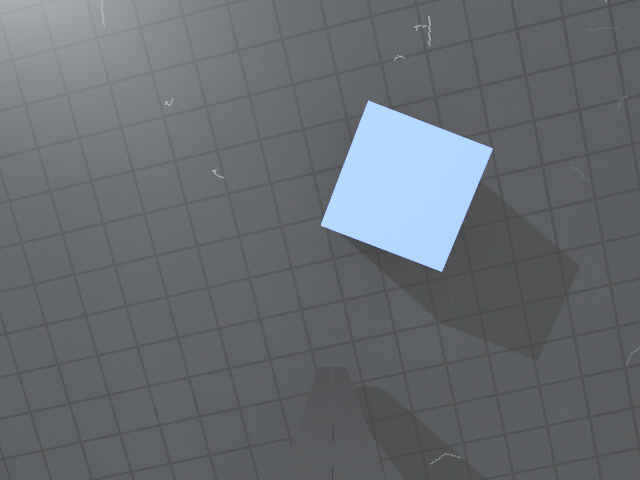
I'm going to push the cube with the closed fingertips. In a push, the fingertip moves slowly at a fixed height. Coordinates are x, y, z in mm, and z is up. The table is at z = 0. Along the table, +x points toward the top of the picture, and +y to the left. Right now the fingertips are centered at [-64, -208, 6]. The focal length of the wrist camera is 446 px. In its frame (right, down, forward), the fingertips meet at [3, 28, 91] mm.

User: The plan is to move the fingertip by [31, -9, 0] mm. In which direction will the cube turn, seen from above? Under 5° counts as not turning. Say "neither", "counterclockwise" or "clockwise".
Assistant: neither

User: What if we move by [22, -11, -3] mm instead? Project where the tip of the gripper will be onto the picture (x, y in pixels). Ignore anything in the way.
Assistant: [386, 269]

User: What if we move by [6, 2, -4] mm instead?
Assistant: [323, 342]
